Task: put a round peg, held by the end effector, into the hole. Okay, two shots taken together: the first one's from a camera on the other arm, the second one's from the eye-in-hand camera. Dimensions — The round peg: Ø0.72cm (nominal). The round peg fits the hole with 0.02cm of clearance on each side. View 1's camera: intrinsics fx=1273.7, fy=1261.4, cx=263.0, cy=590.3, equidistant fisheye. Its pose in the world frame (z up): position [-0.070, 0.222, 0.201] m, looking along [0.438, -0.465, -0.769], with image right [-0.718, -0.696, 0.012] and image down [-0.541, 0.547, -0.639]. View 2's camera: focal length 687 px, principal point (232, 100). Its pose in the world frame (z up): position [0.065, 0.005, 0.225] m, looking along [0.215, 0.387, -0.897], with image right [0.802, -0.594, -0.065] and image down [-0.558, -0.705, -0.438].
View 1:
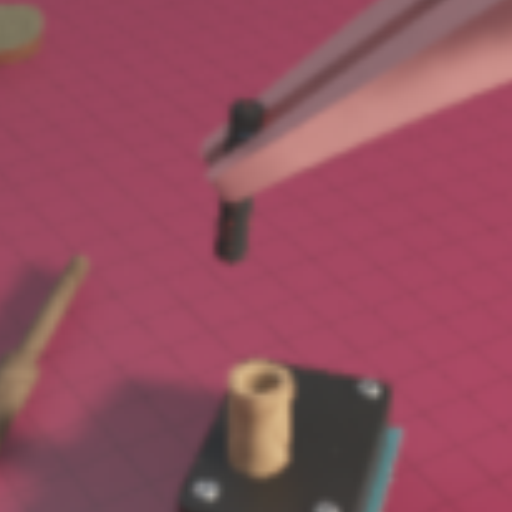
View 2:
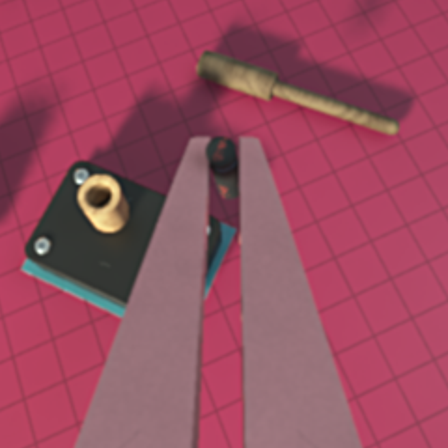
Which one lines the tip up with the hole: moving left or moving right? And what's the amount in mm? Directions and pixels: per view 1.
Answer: right, 6.9 mm

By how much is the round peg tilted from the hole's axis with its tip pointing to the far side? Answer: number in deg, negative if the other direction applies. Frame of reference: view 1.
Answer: +3

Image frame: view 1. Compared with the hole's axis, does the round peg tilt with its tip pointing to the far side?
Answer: yes

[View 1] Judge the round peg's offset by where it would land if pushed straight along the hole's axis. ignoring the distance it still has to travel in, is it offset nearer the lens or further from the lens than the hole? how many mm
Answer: further from the lens, 37.5 mm

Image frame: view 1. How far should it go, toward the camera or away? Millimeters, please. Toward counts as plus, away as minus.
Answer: +37.5 mm

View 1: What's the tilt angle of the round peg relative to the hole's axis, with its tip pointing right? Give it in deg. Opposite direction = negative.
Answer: -5

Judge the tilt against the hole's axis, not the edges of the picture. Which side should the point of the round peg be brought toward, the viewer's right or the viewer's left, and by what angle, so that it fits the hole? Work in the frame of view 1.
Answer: The viewer's right, 5°
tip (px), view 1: (229, 258)
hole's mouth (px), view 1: (260, 379)
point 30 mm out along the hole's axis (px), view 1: (264, 249)
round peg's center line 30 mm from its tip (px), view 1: (243, 139)
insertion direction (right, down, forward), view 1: [-0.03, 0.69, 0.72]
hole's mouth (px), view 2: (99, 194)
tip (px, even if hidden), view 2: (231, 187)
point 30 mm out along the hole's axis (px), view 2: (77, 160)
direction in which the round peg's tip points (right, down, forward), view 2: [0.06, 0.35, 0.94]
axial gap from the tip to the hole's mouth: 5.2 mm
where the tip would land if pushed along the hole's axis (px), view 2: (231, 192)
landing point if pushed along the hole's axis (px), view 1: (229, 278)
